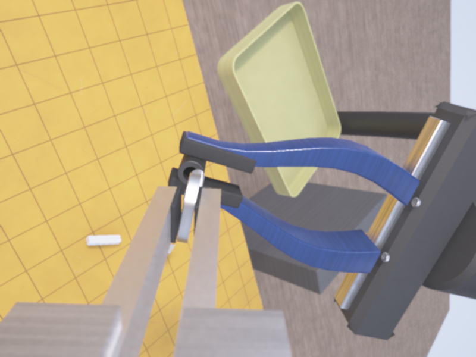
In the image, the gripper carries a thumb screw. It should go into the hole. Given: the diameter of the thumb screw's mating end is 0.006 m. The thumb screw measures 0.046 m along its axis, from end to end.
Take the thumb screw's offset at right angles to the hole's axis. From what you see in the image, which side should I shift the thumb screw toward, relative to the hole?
The left
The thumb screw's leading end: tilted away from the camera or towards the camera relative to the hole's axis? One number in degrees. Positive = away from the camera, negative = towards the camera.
3
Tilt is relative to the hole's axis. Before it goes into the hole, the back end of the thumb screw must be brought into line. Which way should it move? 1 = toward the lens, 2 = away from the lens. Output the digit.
2
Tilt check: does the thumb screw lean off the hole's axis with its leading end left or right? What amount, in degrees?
1° right
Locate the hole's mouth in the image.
(190, 173)
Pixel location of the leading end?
(197, 175)
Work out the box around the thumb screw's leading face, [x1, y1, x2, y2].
[191, 169, 204, 181]
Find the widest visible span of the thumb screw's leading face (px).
13
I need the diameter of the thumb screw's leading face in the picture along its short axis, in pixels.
13
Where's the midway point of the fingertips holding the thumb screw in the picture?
(189, 203)
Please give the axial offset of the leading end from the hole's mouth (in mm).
3.3
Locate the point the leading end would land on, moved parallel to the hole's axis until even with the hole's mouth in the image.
(198, 172)
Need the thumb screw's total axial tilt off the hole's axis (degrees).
3
